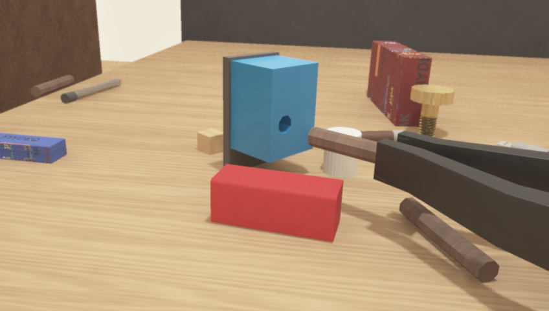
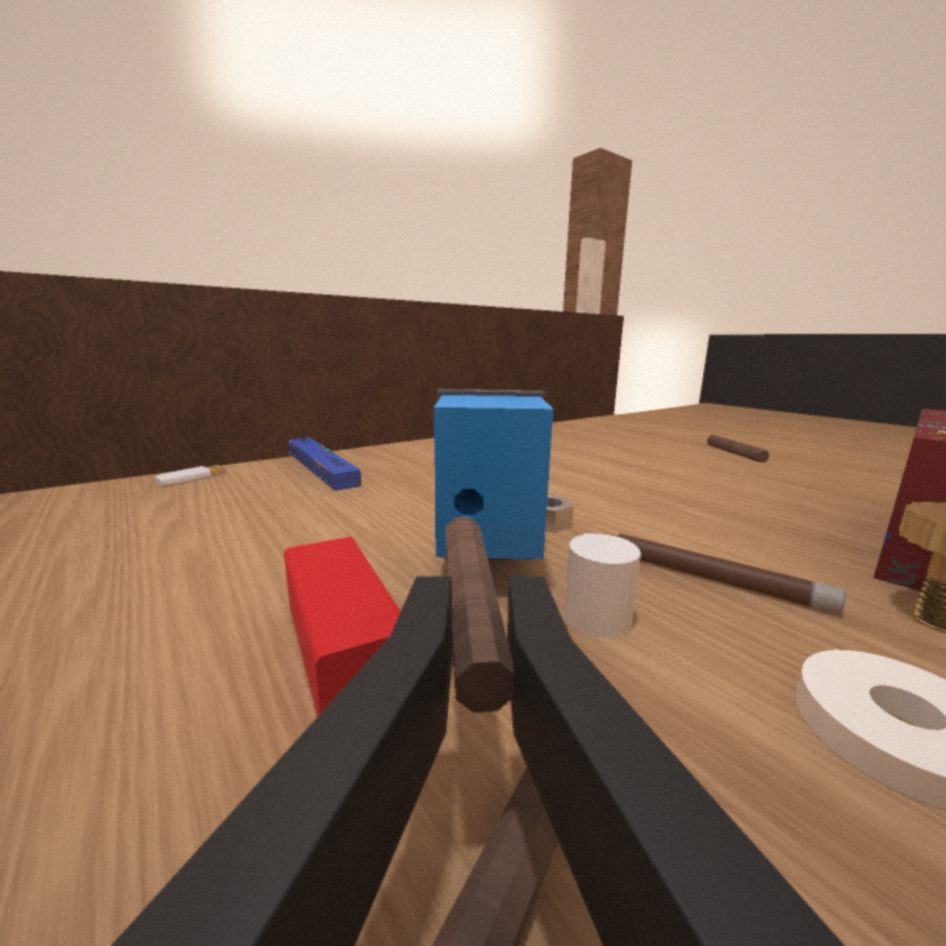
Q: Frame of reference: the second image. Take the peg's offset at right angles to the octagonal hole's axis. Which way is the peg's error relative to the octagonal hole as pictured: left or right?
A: Left
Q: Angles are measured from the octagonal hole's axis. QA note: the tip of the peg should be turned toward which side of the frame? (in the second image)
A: Right
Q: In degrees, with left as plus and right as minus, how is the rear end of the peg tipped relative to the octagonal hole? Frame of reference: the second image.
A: -6°
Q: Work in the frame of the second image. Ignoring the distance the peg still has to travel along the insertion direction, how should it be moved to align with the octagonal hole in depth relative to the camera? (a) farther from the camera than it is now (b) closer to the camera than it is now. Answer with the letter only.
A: b
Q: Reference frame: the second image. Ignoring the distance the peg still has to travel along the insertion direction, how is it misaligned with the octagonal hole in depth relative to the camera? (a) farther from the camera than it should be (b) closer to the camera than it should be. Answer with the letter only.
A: a
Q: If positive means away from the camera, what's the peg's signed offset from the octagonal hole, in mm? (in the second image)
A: +1.8 mm
